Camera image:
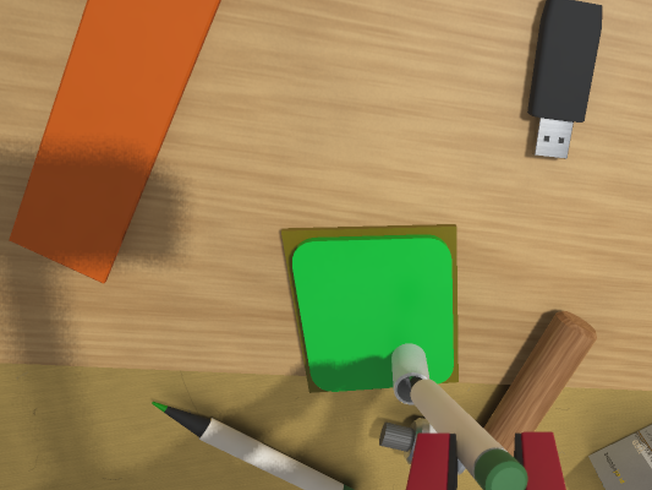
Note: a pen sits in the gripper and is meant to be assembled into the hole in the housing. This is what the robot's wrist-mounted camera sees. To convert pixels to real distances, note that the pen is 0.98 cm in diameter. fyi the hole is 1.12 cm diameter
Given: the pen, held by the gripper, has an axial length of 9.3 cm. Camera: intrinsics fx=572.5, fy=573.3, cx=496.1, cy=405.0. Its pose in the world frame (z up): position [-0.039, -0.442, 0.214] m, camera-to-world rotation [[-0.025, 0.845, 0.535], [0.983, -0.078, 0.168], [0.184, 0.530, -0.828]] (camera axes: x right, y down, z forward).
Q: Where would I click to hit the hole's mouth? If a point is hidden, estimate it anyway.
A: [412, 389]

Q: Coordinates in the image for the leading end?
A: [410, 377]

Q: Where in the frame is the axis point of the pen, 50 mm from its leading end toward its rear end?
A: [450, 421]

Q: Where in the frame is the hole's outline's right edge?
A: [427, 387]

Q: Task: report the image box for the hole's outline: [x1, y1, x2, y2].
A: [397, 376, 427, 402]

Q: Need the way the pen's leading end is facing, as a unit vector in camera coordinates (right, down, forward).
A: [-0.36, -0.29, 0.89]

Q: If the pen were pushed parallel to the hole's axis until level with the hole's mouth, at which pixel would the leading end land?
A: [410, 375]

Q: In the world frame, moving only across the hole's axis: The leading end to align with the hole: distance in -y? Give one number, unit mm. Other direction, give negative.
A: -0.5

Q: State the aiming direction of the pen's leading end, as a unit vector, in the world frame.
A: [0.24, -0.18, -0.95]

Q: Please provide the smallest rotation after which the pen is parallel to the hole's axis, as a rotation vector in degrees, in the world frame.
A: [10, 14, 0]

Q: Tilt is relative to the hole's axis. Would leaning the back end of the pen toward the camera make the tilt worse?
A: Yes

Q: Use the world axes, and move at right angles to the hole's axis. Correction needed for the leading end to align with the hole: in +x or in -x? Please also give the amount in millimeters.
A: +x, 6.0 mm

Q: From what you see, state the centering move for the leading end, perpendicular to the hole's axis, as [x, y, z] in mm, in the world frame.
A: [6.0, 0.5, 0.0]

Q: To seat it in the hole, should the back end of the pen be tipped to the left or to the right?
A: left

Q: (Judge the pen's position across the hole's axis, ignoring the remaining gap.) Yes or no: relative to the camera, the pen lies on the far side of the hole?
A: No
